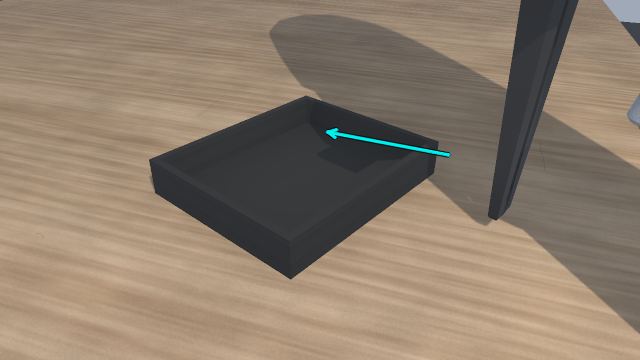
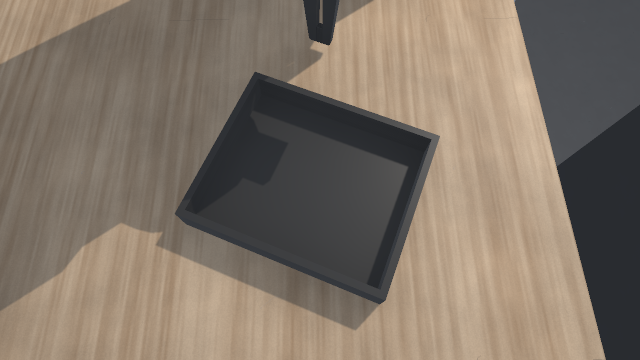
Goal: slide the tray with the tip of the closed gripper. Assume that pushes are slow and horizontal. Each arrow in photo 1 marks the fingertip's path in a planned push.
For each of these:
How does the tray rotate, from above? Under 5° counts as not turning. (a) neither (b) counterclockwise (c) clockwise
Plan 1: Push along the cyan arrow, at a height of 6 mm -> b
